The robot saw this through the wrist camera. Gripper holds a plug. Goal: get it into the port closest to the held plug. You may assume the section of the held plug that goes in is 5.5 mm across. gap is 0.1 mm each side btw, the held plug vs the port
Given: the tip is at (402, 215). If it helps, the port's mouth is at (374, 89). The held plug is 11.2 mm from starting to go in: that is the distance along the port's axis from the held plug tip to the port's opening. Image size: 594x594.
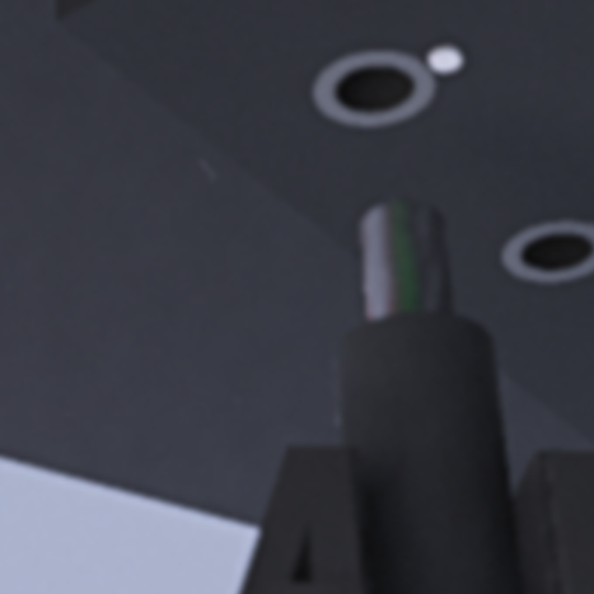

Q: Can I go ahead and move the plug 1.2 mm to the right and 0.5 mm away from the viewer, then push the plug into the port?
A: Not yet. That move goes the wrong way. Shift the plug 1.2 mm to the left and 0.5 mm away from the viewer. Then push it straight in.
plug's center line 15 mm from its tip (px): (419, 407)
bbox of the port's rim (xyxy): [332, 63, 415, 113]
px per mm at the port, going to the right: 14.5
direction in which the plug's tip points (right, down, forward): [0.04, -0.83, 0.55]
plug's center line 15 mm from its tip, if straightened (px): (419, 411)
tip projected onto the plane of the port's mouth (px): (390, 82)
